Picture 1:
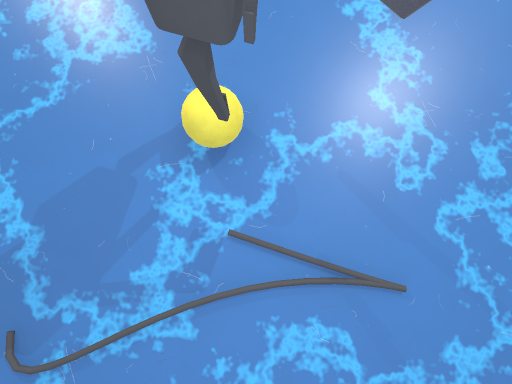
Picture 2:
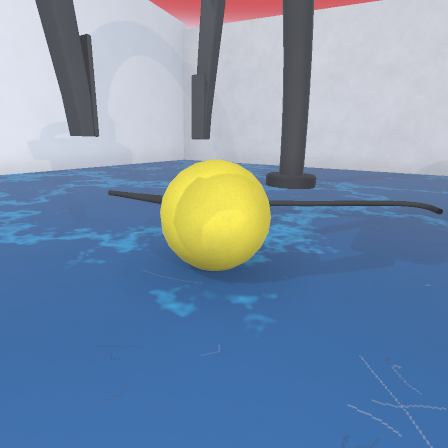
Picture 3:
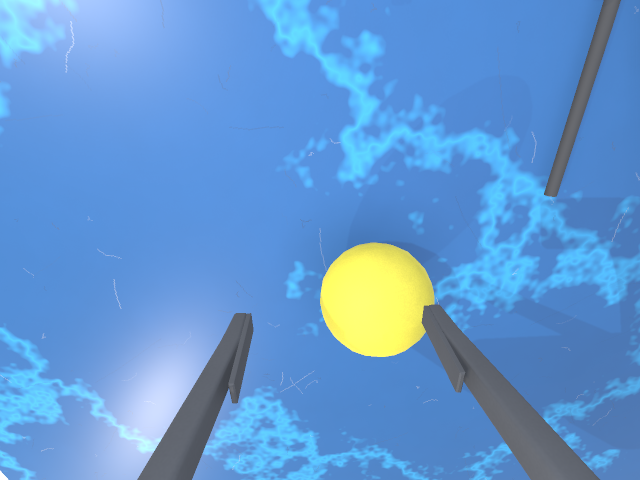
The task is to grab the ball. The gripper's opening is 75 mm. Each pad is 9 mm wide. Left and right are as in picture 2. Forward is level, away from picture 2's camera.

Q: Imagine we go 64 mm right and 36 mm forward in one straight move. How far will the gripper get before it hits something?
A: All the way
